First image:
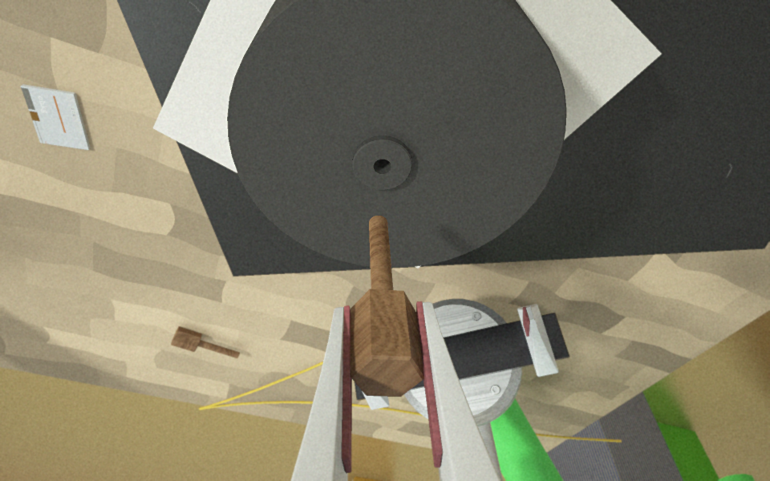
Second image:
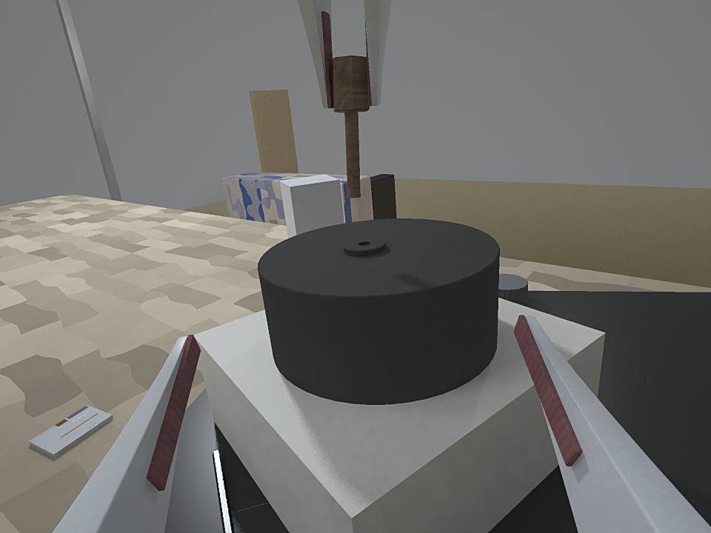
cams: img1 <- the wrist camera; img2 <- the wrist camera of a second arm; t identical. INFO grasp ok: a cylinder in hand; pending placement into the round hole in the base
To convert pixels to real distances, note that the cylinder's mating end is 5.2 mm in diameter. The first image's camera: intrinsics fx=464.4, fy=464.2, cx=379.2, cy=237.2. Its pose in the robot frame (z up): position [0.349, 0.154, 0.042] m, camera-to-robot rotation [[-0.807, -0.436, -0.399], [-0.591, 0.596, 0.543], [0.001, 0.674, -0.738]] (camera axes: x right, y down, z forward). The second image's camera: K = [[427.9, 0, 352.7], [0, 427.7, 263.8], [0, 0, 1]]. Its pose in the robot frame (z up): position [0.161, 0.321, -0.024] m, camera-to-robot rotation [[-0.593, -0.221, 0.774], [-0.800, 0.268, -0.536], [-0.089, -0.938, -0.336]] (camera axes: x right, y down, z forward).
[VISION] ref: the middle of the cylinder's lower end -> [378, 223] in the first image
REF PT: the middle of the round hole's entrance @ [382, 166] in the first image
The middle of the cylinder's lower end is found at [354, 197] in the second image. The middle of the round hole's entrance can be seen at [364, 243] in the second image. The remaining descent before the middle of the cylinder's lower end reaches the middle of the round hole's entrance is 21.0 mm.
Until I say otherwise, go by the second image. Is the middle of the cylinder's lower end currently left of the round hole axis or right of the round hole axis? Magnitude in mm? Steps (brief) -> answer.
Leading end at [354, 197], round hole at [364, 243]
Gap along the axis ≈ 21.0 mm
Pushed straight in, it lands at [358, 247]
Its miss has a component of 6.2 px left
Scale that way ≈ 2.37 px/mm
Offset = 6.2 / 2.37 = 2.6 mm
Final answer: 2.6 mm left

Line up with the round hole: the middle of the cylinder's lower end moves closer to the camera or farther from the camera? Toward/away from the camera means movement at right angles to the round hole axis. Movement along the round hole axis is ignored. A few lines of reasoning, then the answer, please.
The second image: leading end at [354, 197], round hole at [364, 243]
The first image: leading end at [378, 223], round hole at [382, 166]
Let g be the gap along the axis, d the offset away from the second image's camera, and s the offset to the right in the second image
s ≈ -2.6 mm
In the second image it looks 18.9 mm out along the axis: 0.96 g + 0.29 d = 18.9
In the first image it looks 15.6 mm out along the axis: 0.55 g - 0.8 d - 0.24 s = 15.6
Solving: g = 21.0 mm, d = -4.3 mm
Final answer: Farther

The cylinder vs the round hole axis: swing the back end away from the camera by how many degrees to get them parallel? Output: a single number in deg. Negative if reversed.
-3

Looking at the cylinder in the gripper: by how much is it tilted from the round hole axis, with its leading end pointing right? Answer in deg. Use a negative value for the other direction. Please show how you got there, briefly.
Leading end at [354, 197]
50 mm back along its center line: [349, 60]
If it were straight, that would be at [341, 60]
The difference has a component of 7.8 px right
At about 2.74 px/mm, that's 7.8 / 2.74 = 2.8 mm
Its back end leans asin(2.8 / 50) = 3° that way, so its leading end points left
Final answer: -3

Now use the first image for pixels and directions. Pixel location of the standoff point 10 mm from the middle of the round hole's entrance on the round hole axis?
[382, 186]

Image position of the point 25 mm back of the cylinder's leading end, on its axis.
[382, 285]

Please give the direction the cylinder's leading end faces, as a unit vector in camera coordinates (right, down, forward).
[-0.04, -0.62, 0.79]

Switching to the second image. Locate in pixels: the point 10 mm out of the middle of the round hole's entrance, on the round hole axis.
[362, 220]

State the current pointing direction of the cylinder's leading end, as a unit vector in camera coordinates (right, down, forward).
[0.03, 0.96, 0.28]

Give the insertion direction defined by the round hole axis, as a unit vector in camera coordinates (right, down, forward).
[0.09, 0.94, 0.34]

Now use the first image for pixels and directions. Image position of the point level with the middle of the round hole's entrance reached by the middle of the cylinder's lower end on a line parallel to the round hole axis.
[378, 179]
